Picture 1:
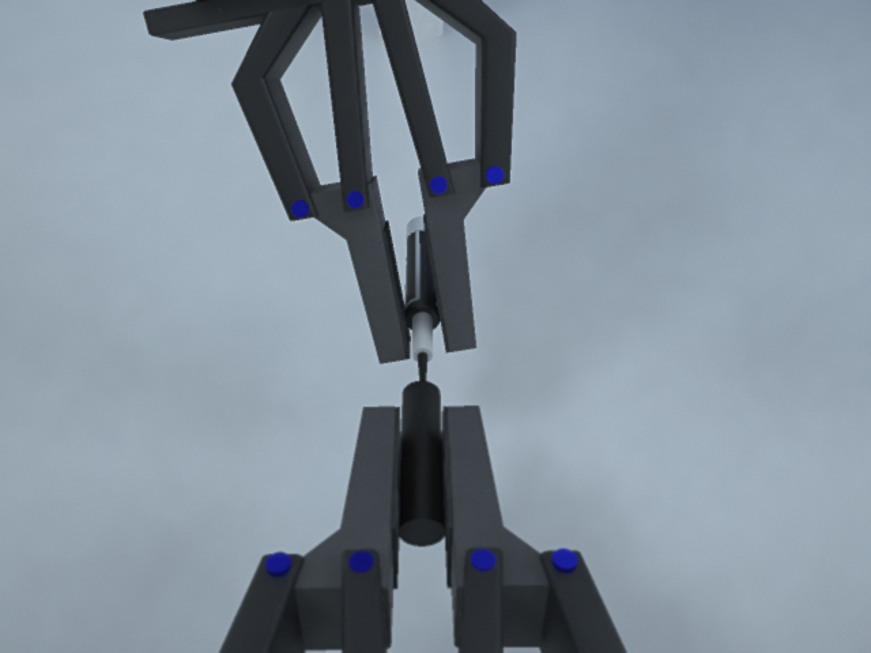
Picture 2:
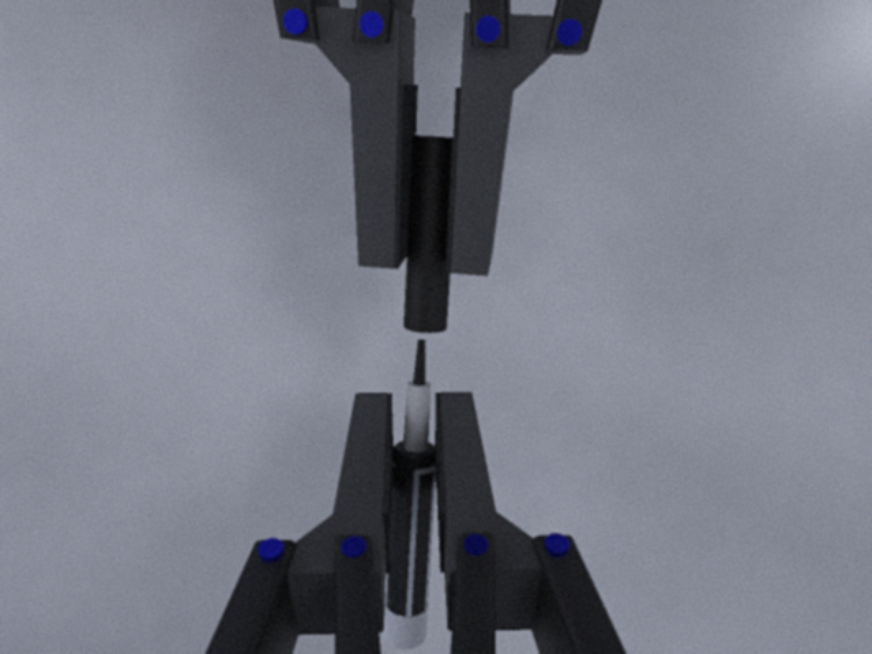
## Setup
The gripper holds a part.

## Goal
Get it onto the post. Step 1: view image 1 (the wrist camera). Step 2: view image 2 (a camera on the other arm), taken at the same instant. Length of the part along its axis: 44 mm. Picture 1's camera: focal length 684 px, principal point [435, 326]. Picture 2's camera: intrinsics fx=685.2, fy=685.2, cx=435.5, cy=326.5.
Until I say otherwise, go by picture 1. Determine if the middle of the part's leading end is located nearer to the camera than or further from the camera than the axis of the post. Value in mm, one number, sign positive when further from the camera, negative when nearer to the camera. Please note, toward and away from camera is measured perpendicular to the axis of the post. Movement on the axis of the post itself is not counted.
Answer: 2.0
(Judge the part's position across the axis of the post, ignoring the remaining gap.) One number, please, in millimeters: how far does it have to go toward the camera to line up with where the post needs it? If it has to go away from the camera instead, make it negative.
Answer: +2.0 mm
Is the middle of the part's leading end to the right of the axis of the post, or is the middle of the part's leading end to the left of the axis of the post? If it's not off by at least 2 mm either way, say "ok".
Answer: ok
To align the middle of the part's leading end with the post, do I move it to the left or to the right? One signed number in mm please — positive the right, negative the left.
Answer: 0.4
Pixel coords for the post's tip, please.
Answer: [422, 382]
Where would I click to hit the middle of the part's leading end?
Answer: [421, 393]
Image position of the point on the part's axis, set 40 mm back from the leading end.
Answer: [422, 518]
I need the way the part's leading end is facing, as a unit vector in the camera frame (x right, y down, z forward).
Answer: [-0.02, -0.63, 0.78]
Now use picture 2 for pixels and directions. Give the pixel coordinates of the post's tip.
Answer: [421, 340]
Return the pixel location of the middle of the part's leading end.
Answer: [425, 328]
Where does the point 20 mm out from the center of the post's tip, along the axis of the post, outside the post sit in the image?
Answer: [426, 255]
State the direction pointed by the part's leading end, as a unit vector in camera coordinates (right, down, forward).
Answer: [-0.06, 0.97, 0.23]
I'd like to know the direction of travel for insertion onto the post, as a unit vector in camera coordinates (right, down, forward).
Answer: [-0.06, 0.97, 0.23]
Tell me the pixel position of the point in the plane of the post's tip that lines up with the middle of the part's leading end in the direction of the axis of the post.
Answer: [424, 338]
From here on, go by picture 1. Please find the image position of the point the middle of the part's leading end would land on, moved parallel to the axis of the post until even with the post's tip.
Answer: [421, 387]
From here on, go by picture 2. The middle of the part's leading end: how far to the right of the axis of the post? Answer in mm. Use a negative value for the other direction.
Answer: 0.7
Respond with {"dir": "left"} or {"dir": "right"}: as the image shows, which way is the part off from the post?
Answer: {"dir": "right"}
